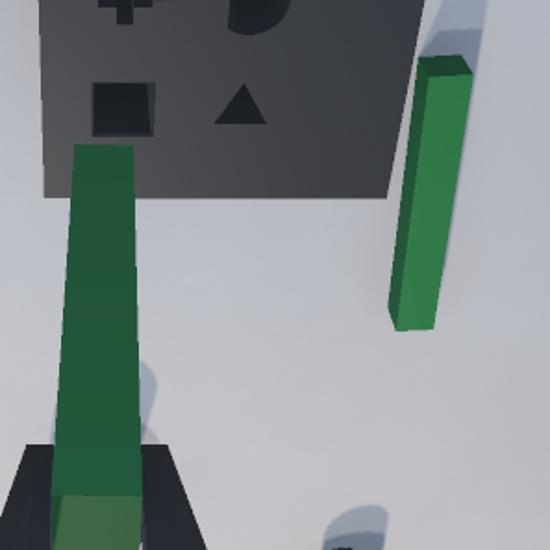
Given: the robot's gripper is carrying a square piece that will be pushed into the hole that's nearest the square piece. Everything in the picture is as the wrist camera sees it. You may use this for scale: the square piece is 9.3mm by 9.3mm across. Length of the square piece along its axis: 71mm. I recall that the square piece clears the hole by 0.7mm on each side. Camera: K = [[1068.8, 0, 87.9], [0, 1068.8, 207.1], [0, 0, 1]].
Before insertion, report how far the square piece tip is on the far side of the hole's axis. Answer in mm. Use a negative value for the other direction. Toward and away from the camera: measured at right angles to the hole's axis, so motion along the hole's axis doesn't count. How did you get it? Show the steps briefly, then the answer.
Tip at (103,170), hole at (123,110)
Gap along the axis ≈ 28.2 mm
Pushed straight in, it lands at (102,85)
Its miss has a component of 24.7 px nearer to the camera
Scale that way ≈ 4.82 px/mm
Offset = 24.7 / 4.82 = 5.1 mm
Answer: -5.1
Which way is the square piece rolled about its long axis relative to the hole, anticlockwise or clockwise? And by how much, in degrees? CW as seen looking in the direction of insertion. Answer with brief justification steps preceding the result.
Across its tip, its midline runs from (74,169) to (132,170)
Matched to the hole, that would run from (74,169) to (132,170)
So it's rolled about 0°
Answer: 0°
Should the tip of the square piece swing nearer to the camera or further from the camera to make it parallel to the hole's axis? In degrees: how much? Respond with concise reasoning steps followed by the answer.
Tip at (103,170)
50 mm back along its center line: (99,386)
If it were straight, that would be at (106,393)
The difference has a component of 7.0 px nearer to the camera
At about 6.0 px/mm, that's 7.0 / 6.0 = 1.2 mm
Its tail end leans asin(1.2 / 50) = 1° that way, so its tip points further from the camera
Answer: nearer, 1°
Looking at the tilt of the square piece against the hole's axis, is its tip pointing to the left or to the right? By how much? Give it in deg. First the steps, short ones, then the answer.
Tip at (103,170)
50 mm back along its center line: (99,386)
If it were straight, that would be at (106,393)
The difference has a component of 7.2 px to the left
At about 8.28 px/mm, that's 7.2 / 8.28 = 0.9 mm
Its tail end leans asin(0.9 / 50) = 1° that way, so its tip points to the right
Answer: right, 1°
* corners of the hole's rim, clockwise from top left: (94,84), (152,84), (150,134), (94,134)
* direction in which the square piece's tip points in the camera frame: [0.02, -0.55, 0.83]
